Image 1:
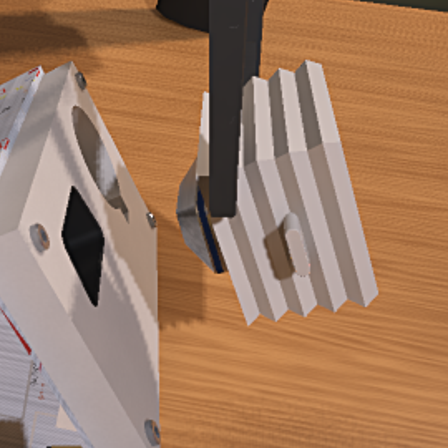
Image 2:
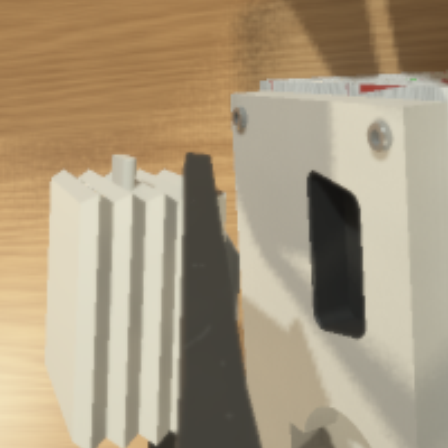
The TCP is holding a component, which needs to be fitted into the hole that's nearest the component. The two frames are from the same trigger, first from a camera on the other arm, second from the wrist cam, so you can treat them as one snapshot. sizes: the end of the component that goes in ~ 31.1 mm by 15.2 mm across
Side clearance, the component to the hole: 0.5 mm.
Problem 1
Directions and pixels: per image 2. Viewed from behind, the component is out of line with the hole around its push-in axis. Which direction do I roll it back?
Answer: Clockwise
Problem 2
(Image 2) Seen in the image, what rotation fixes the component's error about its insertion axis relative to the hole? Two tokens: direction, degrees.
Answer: clockwise 2
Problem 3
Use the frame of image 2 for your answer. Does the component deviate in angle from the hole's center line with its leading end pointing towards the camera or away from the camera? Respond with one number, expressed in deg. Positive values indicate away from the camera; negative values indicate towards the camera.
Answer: -3
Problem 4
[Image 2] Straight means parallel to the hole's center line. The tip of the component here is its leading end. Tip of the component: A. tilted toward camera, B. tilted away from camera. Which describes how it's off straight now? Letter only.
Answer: A
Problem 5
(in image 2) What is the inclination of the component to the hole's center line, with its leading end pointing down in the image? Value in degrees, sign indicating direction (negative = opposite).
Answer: 8
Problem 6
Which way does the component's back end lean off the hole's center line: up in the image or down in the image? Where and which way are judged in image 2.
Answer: Up
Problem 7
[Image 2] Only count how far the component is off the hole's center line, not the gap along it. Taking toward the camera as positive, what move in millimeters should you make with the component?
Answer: 3.9 mm
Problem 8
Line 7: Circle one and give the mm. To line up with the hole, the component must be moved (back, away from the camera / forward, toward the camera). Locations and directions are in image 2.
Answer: Forward, toward the camera, 3.9 mm
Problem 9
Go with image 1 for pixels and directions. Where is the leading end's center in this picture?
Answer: [183, 212]
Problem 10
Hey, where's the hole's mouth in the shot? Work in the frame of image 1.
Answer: [84, 240]
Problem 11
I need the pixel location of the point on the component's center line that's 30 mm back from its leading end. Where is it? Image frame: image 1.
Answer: [334, 176]
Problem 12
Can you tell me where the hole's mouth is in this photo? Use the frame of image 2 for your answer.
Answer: [335, 257]
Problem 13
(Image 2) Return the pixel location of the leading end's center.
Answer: [231, 283]
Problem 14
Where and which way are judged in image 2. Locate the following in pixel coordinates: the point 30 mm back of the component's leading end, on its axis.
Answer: [74, 292]
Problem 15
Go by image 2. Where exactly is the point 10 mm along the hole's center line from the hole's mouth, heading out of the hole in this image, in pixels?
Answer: [292, 266]
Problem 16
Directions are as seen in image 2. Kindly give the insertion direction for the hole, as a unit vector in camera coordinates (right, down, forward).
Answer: [0.91, -0.08, 0.40]
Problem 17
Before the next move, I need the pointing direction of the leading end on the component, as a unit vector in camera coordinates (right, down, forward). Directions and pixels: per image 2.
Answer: [0.95, 0.03, 0.31]
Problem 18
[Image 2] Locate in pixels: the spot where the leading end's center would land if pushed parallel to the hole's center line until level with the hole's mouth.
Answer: [325, 263]
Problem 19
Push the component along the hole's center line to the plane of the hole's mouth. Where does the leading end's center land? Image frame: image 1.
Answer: [91, 247]
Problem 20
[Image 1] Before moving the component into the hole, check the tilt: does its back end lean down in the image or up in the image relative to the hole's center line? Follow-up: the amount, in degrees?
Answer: Down, 8°
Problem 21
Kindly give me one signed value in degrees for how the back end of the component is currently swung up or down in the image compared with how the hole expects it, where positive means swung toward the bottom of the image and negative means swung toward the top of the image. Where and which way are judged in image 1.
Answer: +8°
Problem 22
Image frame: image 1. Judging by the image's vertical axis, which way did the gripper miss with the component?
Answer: Down
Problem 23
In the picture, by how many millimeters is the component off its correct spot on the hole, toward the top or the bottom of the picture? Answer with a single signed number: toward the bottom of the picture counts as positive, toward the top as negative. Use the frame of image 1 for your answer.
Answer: +2.2 mm
